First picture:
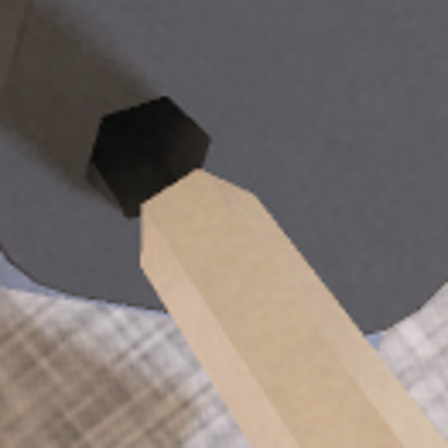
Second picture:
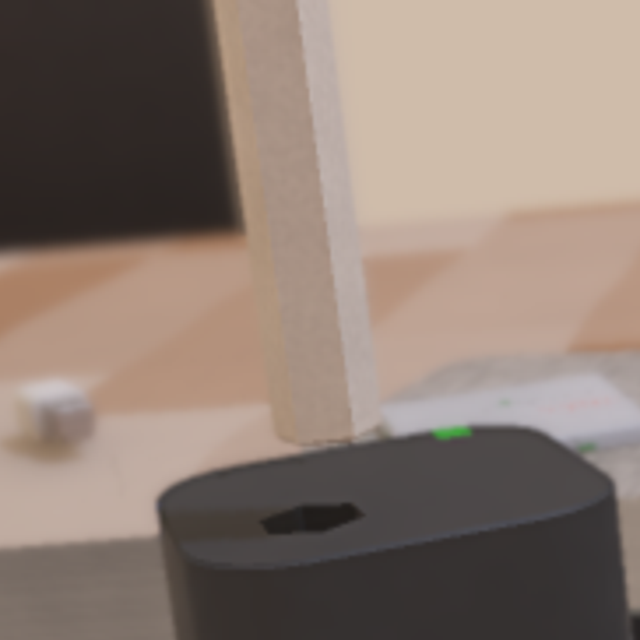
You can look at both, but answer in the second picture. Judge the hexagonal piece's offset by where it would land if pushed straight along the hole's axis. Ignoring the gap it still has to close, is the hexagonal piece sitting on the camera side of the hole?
Yes

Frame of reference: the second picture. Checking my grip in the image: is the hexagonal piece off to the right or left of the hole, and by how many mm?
Right, 2.2 mm

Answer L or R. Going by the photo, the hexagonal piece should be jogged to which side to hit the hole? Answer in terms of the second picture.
L
